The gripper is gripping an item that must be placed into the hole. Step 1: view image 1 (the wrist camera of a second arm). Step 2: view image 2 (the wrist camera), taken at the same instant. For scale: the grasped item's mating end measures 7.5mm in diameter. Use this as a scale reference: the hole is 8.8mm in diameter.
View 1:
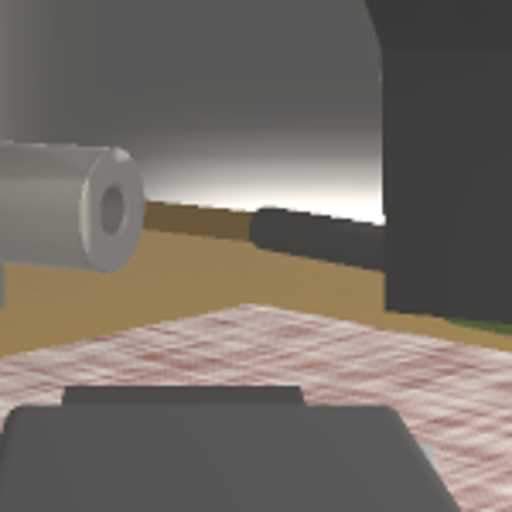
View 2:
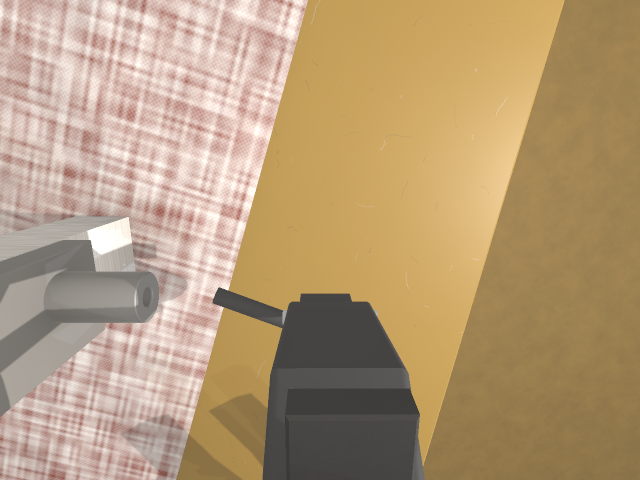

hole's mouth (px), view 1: (114, 210)
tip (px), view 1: (265, 227)
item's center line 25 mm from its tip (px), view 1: (372, 246)
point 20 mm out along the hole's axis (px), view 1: (214, 218)
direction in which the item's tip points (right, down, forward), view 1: [-0.63, -0.09, 0.77]
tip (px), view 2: (215, 295)
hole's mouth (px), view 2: (148, 296)
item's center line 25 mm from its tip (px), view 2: (268, 314)
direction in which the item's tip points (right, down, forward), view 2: [-0.93, -0.36, -0.10]
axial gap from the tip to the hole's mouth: 29 mm
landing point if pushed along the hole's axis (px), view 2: (149, 295)
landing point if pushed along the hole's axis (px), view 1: (115, 216)
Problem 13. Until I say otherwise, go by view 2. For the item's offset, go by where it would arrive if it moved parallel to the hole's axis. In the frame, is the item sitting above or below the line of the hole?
Above
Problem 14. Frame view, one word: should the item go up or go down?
down
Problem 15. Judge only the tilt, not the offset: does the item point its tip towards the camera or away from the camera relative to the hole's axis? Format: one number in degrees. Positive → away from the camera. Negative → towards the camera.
-9
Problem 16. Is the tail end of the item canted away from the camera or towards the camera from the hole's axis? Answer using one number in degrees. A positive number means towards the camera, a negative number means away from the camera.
-9
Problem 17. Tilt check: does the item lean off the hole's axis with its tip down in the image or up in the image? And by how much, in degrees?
up, 20°
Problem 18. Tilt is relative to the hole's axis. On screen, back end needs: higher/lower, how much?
Higher, 20°
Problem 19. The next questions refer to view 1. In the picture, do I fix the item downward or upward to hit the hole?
Fix it upward in the picture.
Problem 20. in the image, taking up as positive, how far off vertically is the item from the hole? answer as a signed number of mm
-1 mm
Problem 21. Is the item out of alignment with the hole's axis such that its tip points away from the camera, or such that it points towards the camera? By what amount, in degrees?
away, 22°
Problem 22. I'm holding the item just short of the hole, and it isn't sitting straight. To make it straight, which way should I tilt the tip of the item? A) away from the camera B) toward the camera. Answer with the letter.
B
